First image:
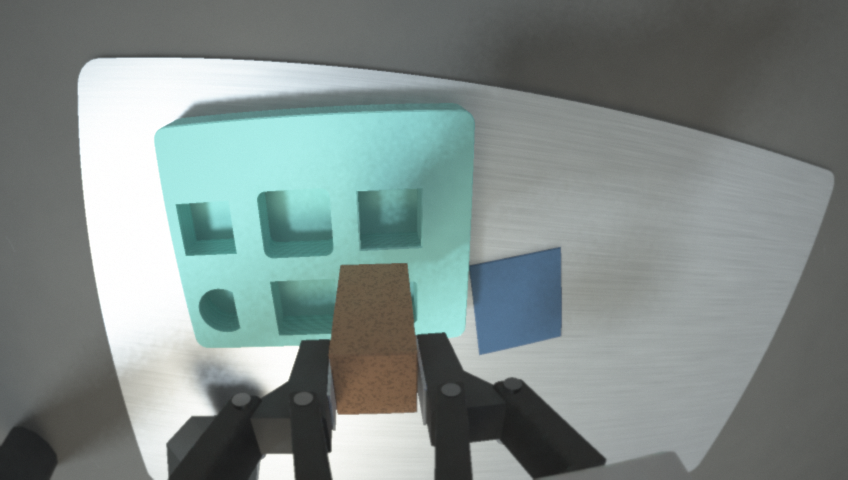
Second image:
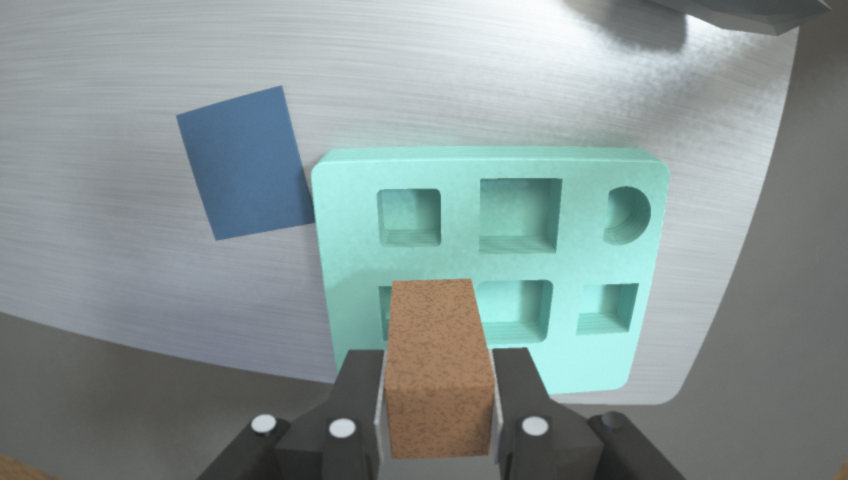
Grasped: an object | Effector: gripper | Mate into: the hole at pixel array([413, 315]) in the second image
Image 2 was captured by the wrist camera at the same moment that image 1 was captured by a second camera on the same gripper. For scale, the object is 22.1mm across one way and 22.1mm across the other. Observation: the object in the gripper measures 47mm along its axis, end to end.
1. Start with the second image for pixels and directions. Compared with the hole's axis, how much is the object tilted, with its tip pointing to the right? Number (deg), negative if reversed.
-2
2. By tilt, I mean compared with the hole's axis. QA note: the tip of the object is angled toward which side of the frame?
Left
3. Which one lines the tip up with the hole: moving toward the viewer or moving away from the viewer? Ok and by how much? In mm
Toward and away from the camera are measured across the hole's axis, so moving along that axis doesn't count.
16.8 mm away
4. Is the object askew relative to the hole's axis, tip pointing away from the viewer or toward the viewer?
Away
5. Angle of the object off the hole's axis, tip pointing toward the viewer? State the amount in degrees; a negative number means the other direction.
-2
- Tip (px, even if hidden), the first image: [375, 291]
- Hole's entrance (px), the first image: [390, 219]
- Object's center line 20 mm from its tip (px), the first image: [375, 326]
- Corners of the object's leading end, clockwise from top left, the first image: [341, 265], [406, 263], [406, 315], [346, 317]
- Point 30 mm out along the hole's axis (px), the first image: [396, 255]
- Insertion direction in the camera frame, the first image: [-0.12, -0.41, 0.90]
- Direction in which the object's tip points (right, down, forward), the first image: [-0.08, -0.44, 0.89]
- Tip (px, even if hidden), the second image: [432, 312]
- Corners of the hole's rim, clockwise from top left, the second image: [378, 287], [446, 286], [446, 341], [382, 341]
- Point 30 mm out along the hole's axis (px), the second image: [409, 370]
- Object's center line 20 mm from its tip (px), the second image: [435, 352]
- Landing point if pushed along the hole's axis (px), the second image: [432, 274]
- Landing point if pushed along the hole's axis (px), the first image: [373, 260]
